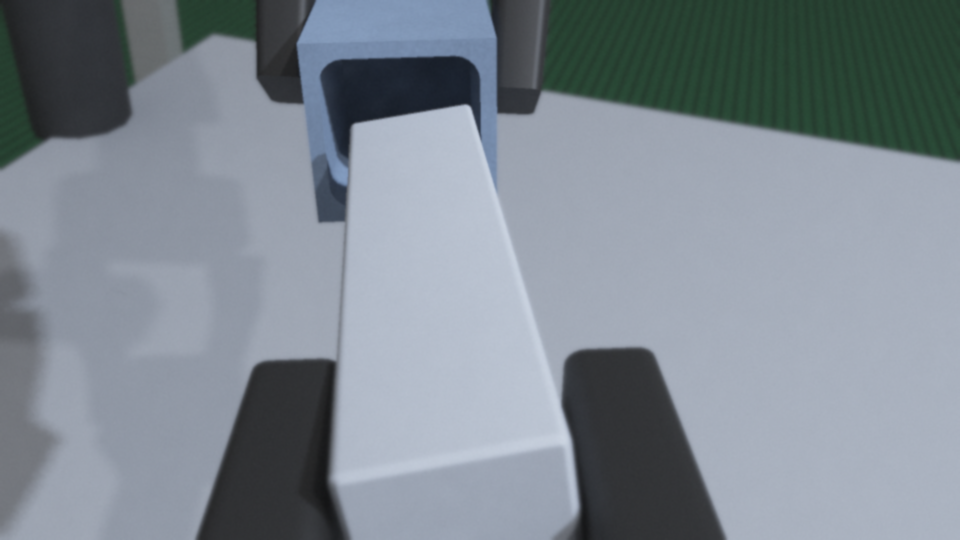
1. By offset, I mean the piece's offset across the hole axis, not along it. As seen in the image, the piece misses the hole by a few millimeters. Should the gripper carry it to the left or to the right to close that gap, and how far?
To the left, 3.1 mm

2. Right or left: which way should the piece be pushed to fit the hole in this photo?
It should be pushed to the left.

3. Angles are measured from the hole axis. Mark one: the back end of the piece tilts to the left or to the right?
right

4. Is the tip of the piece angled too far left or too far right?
Too far left

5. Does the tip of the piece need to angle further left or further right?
Further right

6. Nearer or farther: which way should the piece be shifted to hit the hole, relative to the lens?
Nearer

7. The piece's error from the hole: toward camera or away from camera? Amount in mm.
Away from camera, 4.6 mm.

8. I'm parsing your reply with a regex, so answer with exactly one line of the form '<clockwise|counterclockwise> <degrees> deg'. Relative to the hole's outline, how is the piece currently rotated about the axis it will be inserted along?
counterclockwise 7.1 deg

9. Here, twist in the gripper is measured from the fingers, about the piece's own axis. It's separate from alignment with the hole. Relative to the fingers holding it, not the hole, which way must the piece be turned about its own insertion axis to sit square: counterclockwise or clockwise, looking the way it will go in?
Clockwise
